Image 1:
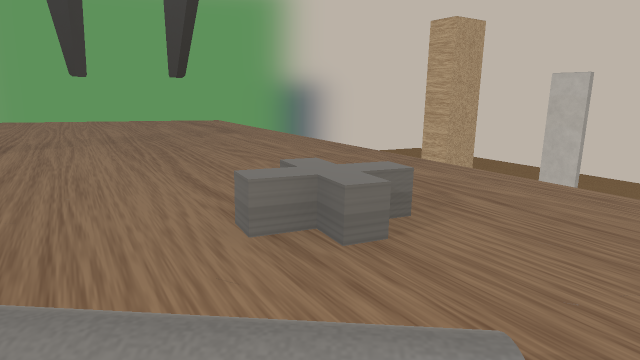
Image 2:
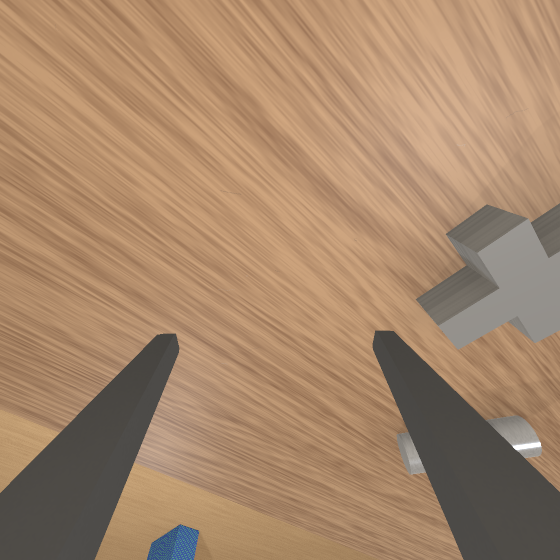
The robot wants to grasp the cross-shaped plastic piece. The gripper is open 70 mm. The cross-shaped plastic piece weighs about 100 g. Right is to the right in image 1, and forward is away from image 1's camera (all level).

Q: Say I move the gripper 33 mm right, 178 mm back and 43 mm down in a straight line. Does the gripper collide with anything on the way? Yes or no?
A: No
